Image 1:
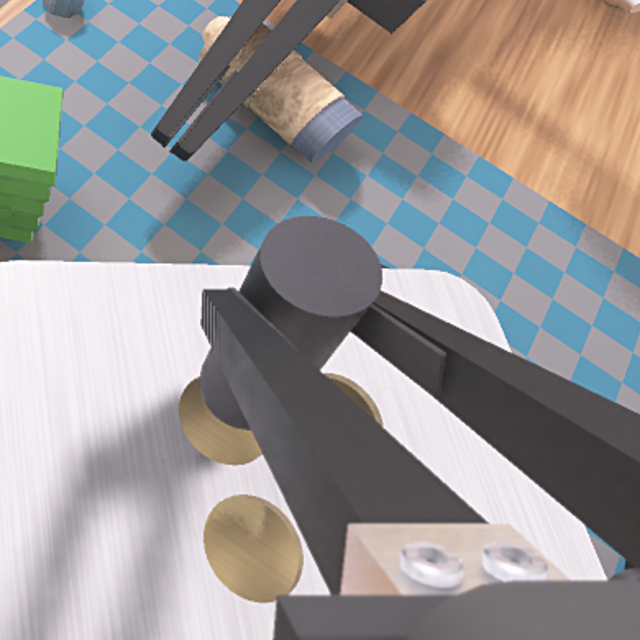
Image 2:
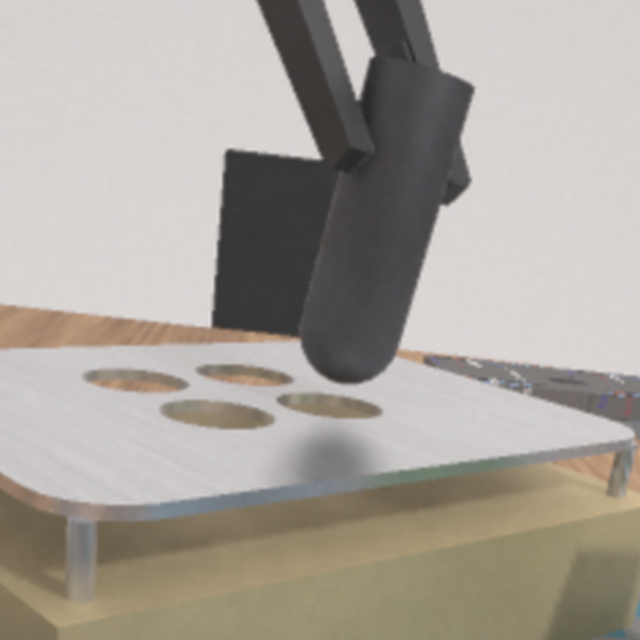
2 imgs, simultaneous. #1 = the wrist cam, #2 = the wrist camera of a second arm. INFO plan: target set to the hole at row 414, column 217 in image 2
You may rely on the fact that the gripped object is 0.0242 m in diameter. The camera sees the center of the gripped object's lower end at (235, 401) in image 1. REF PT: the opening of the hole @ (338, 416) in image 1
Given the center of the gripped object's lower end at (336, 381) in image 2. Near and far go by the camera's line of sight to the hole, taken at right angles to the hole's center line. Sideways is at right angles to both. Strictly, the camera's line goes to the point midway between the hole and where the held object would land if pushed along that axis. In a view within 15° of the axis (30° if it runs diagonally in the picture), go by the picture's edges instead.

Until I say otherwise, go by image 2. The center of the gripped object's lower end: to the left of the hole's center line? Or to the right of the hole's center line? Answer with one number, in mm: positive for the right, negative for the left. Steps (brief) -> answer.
Tip at (336, 381), hole at (217, 414)
Gap along the axis ≈ 6.4 mm
Pushed straight in, it lands at (333, 407)
Its miss has a component of 114.7 px to the right
Scale that way ≈ 4.26 px/mm
Offset = 114.7 / 4.26 = 26.9 mm
Answer: 26.9

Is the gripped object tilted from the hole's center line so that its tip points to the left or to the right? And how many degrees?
9° left

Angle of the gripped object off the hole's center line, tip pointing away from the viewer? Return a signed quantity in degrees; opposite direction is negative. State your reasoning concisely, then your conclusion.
If it were straight, the gripped object would be seen about 79° from end-on
It's seen about 83° from end-on
Its tail end leans 83 - 79 = 4° away from the viewer, so its tip points toward the viewer
Answer: -4

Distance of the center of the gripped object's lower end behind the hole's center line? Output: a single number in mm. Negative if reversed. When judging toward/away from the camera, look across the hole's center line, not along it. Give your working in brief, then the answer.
Image 2: tip at (336, 381), hole at (217, 414)
Image 1: tip at (235, 401), hole at (338, 416)
Let g be the gap along the axis, d the offset away from image 2's camera, and s the offset to the right in image 2
s ≈ 26.9 mm
In image 2 it looks 10.4 mm out along the axis: 0.97 g + 0.23 d - 0.01 s = 10.4
In image 1 it looks -18.9 mm out along the axis: 0.6 g - 0.74 d - 0.3 s = -18.9
Solving: g = 6.3 mm, d = 19.8 mm
Answer: 19.8
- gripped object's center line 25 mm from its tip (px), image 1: (261, 360)
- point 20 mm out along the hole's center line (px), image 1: (377, 390)
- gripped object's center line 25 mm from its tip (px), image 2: (365, 277)
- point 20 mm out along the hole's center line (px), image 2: (224, 324)
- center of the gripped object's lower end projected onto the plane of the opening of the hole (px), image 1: (226, 409)

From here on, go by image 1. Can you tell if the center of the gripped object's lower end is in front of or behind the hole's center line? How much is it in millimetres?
27.3 mm in front

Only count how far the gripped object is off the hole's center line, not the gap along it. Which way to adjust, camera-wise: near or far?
Far.
